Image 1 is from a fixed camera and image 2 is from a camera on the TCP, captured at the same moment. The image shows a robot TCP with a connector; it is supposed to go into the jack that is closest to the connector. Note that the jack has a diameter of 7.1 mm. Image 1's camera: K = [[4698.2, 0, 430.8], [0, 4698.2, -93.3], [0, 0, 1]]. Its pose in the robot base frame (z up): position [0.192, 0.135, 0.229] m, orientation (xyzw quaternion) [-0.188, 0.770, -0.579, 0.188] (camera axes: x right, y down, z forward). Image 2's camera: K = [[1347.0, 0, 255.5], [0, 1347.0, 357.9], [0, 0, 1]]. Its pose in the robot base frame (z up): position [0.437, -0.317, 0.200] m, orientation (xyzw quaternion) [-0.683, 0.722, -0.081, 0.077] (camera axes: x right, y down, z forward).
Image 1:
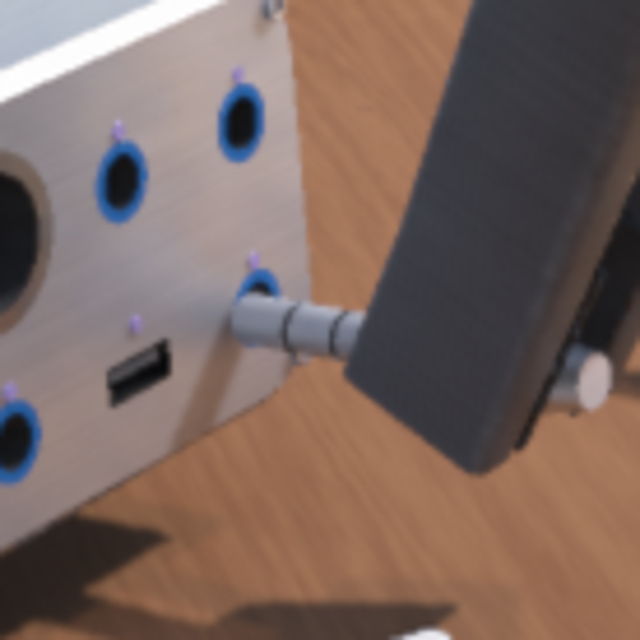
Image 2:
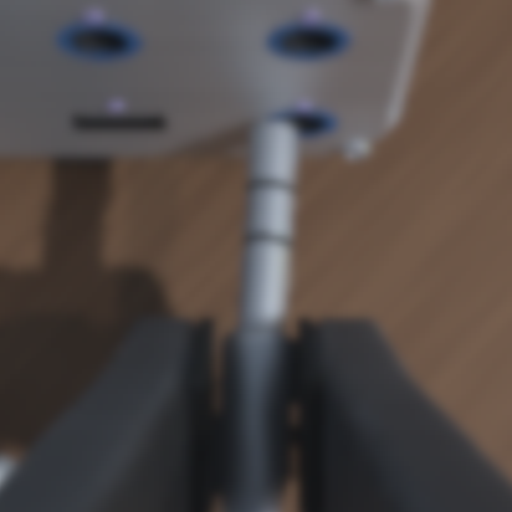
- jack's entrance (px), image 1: (257, 308)
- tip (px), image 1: (242, 317)
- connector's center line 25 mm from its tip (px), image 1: (398, 346)
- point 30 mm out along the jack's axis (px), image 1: (455, 341)
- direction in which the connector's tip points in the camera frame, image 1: [-0.79, -0.09, 0.61]
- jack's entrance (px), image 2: (301, 123)
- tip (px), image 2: (274, 125)
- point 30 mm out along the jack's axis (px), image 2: (303, 339)
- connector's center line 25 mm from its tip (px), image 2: (262, 303)
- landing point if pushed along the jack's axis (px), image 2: (274, 123)
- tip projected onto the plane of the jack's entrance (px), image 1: (240, 317)
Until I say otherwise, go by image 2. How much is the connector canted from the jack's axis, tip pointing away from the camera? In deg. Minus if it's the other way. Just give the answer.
+1
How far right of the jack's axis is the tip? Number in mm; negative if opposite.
-3.6
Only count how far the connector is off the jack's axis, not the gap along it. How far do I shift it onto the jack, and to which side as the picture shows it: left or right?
3.6 mm to the right
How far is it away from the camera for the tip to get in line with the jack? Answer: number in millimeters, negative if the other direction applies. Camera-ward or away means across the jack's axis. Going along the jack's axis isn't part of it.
+0.1
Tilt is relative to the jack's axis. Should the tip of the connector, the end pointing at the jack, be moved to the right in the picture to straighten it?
No
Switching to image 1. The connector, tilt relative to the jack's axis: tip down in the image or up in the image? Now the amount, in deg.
1 deg up
